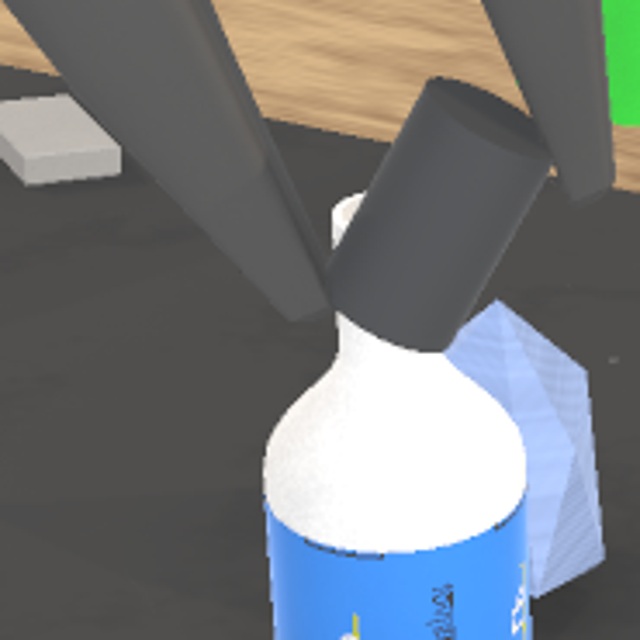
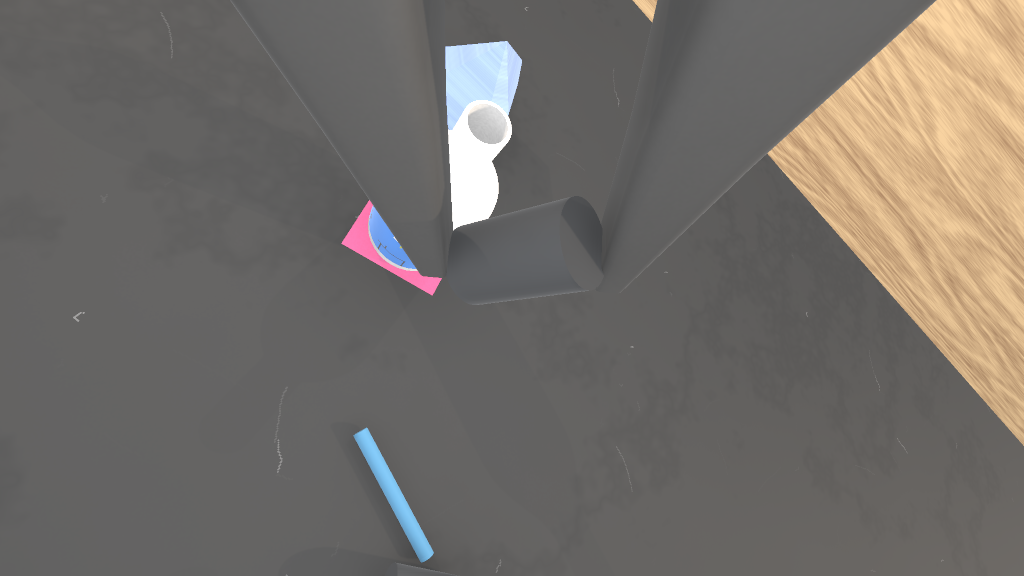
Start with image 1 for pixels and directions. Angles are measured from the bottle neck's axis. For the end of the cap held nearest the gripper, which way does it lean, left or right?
right
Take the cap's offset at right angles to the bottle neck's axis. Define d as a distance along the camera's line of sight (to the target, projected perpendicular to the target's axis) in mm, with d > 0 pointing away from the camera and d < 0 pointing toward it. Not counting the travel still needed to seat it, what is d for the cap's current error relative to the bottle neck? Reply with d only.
-38.0
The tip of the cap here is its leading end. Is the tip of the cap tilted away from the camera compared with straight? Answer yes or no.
no
